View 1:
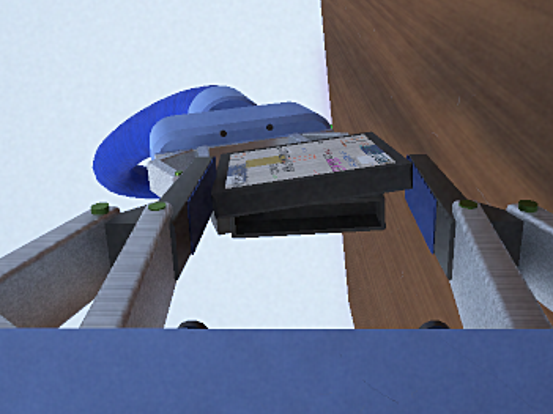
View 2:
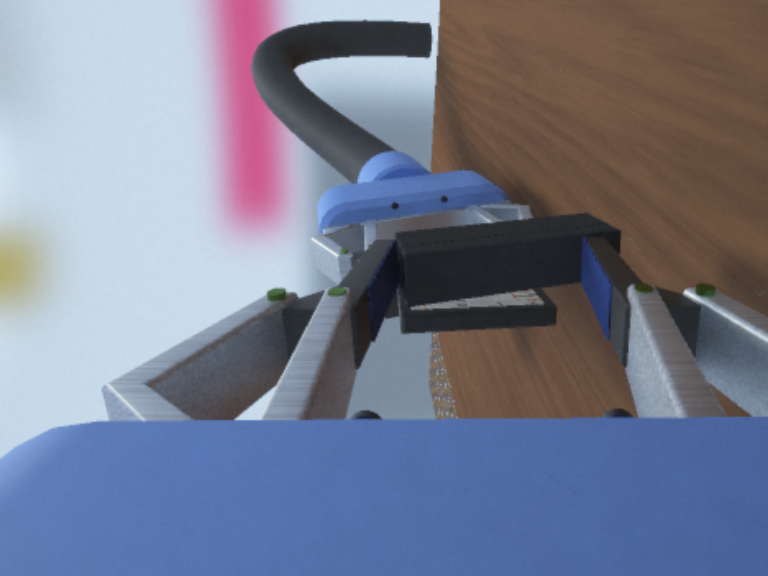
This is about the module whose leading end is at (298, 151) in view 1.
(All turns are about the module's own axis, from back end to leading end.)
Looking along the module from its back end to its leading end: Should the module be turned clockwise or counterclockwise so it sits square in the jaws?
clockwise

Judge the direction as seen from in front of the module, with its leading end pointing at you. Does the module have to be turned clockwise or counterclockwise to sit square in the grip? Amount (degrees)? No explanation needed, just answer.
counterclockwise, 7°

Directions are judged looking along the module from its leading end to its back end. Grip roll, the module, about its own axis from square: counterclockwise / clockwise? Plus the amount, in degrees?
clockwise, 7°
